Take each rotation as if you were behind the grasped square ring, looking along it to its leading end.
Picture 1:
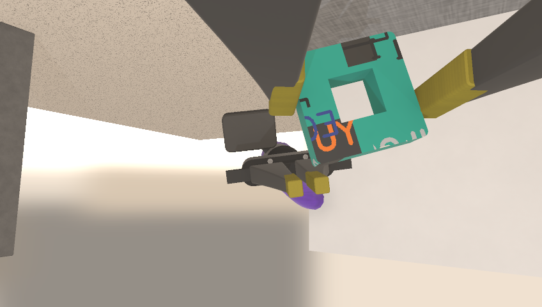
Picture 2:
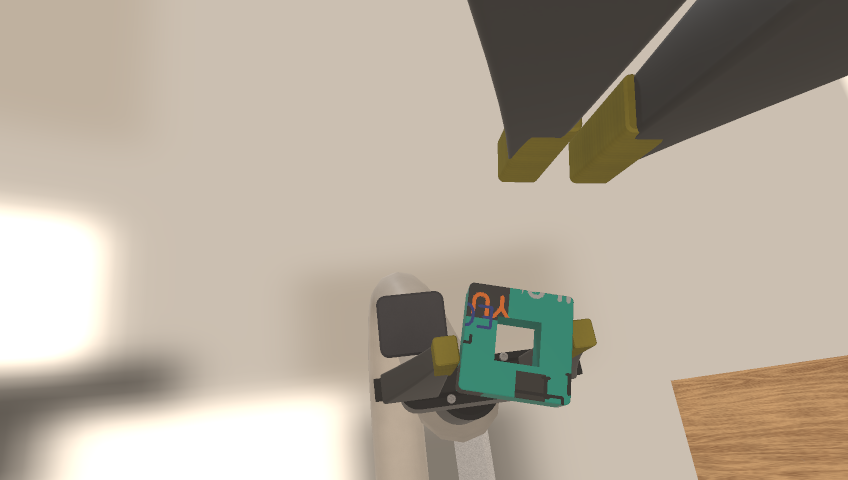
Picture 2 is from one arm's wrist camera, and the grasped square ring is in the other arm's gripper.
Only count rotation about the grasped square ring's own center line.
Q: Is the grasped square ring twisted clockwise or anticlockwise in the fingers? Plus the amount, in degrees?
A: 16 degrees anticlockwise
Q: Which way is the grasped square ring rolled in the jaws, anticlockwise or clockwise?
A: Anticlockwise
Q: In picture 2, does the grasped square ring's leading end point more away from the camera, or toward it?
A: Toward
